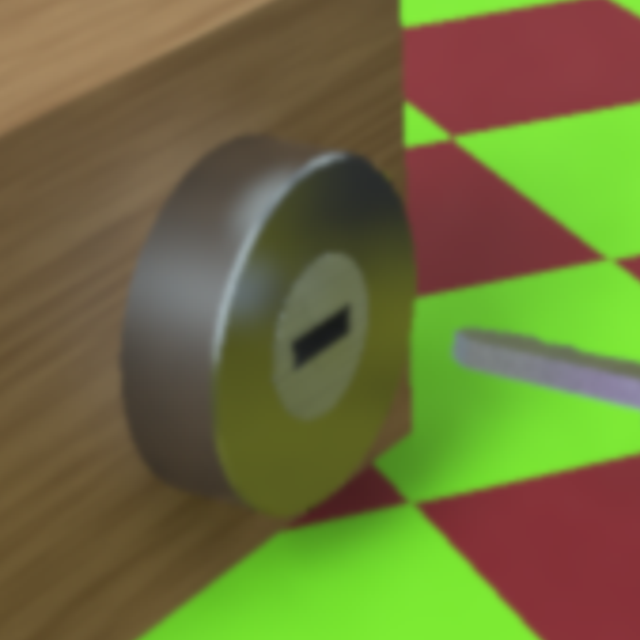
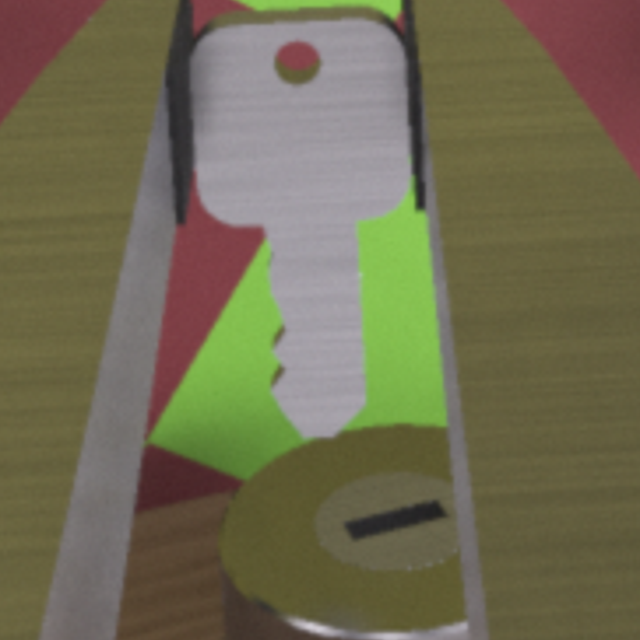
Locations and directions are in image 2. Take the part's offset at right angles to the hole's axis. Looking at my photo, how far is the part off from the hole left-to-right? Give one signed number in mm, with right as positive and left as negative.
-6.4 mm

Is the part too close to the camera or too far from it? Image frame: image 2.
Too close

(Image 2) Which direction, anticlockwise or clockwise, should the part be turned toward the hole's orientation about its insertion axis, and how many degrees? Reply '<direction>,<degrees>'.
anticlockwise,17
